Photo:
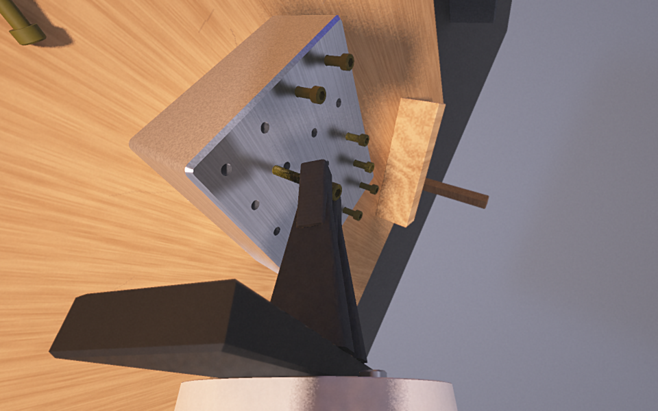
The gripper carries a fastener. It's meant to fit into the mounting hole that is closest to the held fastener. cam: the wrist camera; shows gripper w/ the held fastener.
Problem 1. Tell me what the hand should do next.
Shift the fastener 2.8 mm up in the image and 6.2 mm away from the camera. Then slide it straight in.
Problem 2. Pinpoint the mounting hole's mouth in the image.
(286, 166)
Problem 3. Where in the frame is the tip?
(275, 169)
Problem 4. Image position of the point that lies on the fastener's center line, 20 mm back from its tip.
(314, 184)
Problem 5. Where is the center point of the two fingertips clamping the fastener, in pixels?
(322, 182)
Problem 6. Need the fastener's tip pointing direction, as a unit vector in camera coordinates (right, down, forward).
[-0.81, -0.33, 0.49]
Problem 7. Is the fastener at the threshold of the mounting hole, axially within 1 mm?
Yes
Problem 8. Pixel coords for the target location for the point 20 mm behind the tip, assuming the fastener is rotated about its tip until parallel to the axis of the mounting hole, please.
(314, 184)
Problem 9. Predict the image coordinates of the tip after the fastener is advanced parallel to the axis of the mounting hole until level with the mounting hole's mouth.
(275, 169)
